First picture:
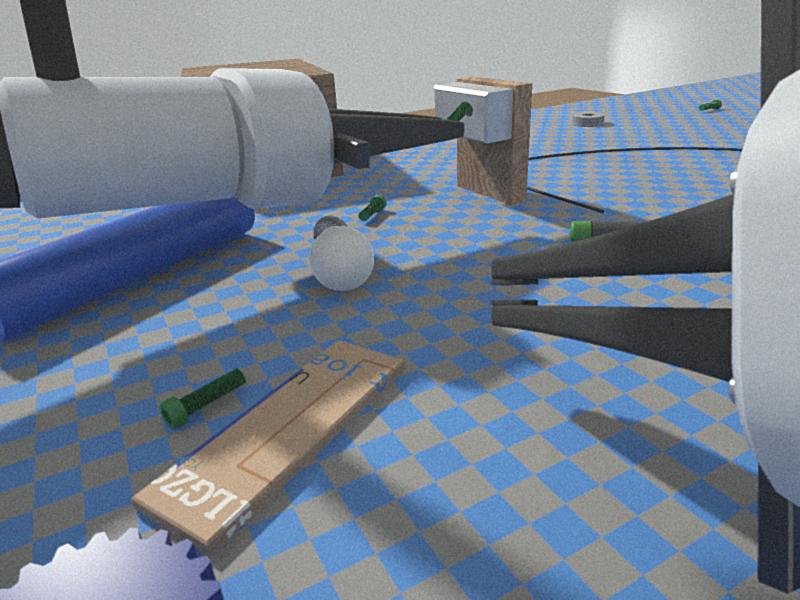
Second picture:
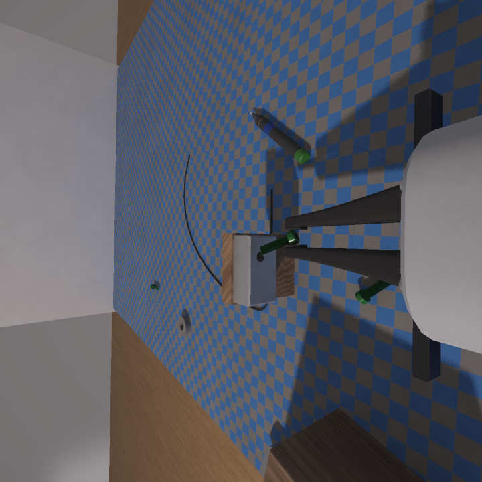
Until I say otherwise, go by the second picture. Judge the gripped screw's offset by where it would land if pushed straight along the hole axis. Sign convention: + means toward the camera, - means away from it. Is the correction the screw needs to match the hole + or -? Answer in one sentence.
The correction is -.
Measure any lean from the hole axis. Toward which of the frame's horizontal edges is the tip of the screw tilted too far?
Toward the bottom edge
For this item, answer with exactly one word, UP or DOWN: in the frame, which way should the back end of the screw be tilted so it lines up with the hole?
DOWN
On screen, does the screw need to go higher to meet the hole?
No
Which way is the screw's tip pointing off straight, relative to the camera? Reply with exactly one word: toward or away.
toward
